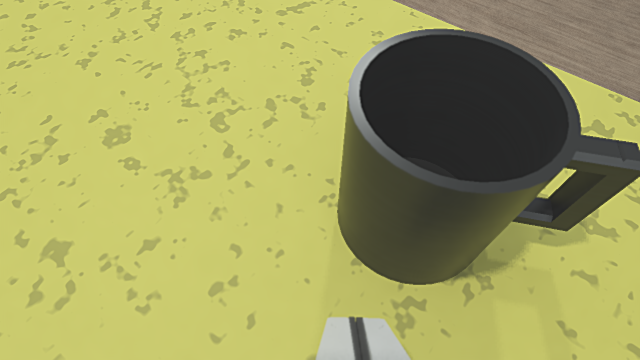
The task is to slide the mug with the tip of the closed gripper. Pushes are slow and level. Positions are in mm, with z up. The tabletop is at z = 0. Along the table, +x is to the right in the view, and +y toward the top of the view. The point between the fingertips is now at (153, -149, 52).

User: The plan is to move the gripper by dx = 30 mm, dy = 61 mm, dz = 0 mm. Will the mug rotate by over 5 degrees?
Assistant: Yes
